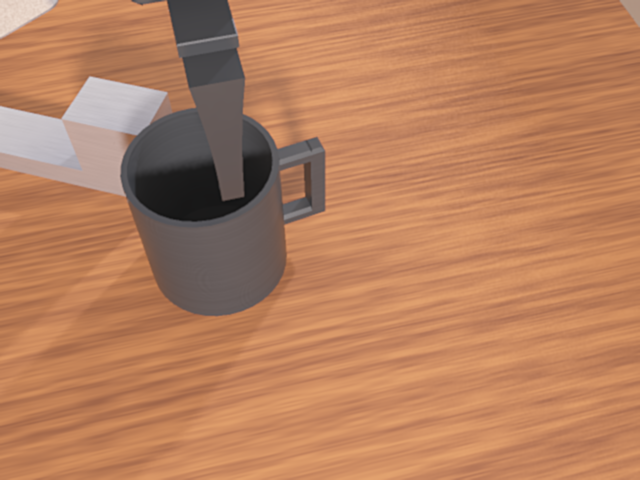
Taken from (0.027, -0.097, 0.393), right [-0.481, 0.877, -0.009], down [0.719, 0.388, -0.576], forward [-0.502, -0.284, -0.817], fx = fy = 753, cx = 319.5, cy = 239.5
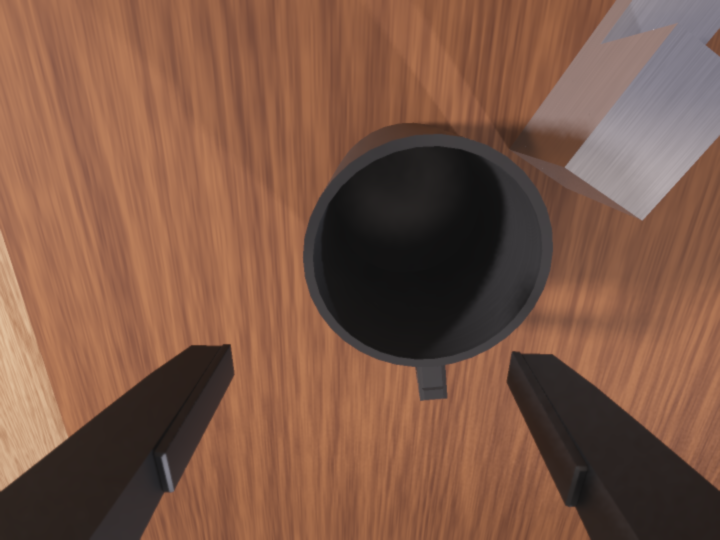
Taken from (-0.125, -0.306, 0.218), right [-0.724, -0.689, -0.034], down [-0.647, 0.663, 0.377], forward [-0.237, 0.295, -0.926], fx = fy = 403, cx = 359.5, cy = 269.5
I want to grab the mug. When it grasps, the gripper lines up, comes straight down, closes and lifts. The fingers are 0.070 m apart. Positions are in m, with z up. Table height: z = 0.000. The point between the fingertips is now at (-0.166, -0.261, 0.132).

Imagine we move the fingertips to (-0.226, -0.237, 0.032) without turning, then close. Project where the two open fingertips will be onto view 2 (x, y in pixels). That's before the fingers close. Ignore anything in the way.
(355, 344) and (486, 347)

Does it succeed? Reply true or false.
true

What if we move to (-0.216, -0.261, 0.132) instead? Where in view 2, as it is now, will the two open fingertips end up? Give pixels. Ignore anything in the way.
(372, 462) and (621, 471)

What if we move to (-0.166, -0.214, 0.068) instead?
(216, 338) and (375, 342)

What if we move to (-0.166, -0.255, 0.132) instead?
(218, 374) and (487, 381)

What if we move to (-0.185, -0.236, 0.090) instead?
(269, 363) and (453, 368)
